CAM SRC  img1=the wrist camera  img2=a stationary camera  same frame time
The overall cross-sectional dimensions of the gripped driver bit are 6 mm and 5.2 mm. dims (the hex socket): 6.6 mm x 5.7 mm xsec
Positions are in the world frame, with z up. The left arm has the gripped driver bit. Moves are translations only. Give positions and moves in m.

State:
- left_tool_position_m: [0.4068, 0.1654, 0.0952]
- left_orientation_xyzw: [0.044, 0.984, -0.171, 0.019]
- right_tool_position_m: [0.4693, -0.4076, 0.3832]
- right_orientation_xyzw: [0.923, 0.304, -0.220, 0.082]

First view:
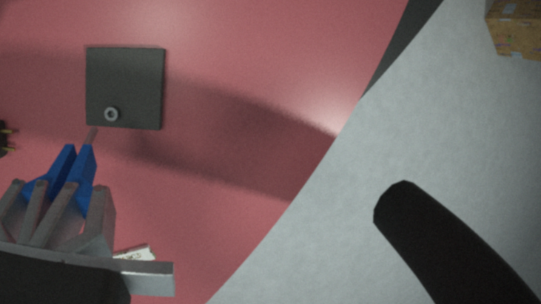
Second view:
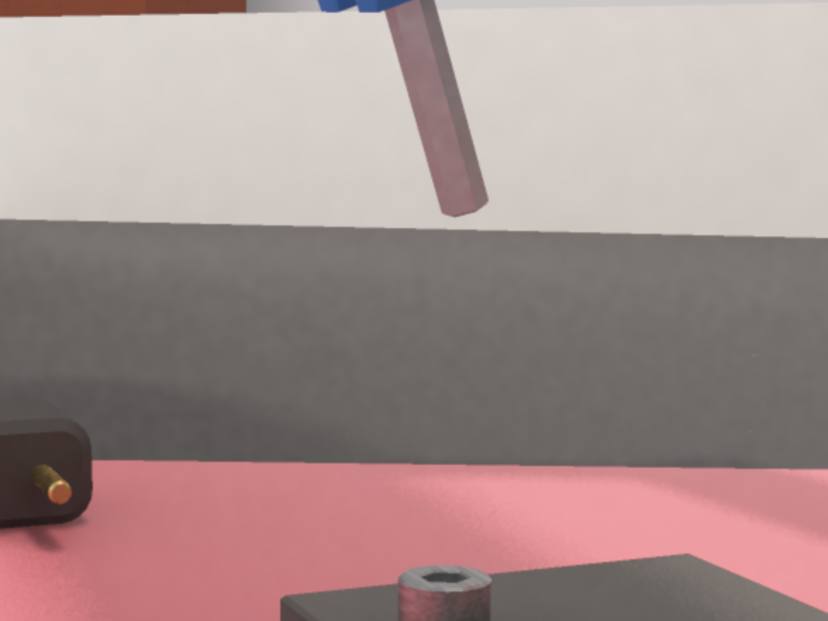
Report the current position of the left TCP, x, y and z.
[0.4068, 0.1654, 0.0952]
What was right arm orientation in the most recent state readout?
[0.923, 0.304, -0.220, 0.082]
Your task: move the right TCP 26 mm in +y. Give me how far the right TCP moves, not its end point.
[0.0000, 0.0260, 0.0000]
